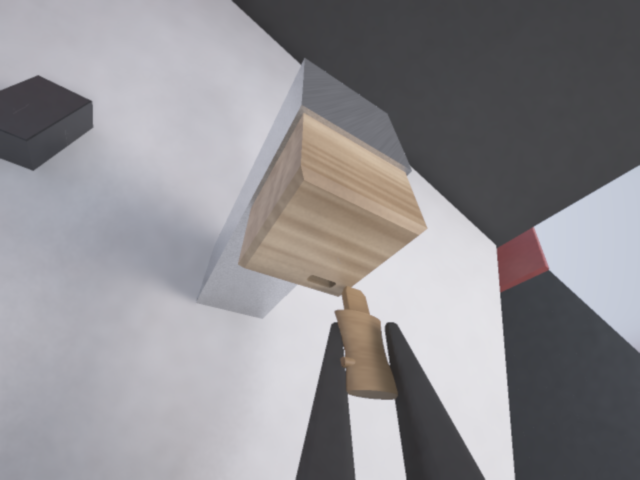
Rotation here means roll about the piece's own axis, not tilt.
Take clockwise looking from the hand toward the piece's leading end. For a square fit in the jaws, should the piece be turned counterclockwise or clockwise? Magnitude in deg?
Counterclockwise, 30°

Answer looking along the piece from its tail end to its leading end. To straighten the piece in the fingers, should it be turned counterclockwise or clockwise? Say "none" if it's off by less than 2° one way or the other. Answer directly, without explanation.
Counterclockwise

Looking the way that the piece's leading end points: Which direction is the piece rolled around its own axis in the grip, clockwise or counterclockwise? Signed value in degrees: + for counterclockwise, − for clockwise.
-30

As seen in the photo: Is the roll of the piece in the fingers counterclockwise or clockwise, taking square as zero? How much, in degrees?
Clockwise, 30°
